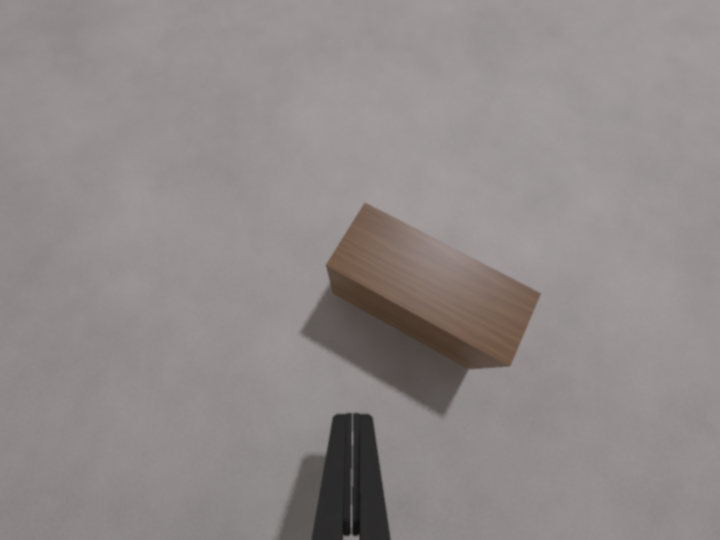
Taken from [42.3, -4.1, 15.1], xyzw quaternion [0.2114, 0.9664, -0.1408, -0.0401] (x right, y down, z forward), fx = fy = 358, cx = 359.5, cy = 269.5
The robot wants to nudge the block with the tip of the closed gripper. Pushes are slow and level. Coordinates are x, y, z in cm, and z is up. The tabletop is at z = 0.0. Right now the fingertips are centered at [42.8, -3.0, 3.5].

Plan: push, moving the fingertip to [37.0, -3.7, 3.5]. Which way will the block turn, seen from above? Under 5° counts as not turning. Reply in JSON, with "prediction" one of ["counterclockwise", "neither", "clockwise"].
{"prediction": "counterclockwise"}

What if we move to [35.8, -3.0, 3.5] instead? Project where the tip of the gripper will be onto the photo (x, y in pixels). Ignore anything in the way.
[548, 323]

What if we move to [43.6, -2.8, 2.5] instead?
[333, 436]

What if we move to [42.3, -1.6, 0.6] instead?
[382, 441]

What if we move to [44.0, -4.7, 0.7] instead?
[307, 382]

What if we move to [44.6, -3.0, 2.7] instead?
[302, 443]

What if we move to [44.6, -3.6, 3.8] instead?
[289, 428]
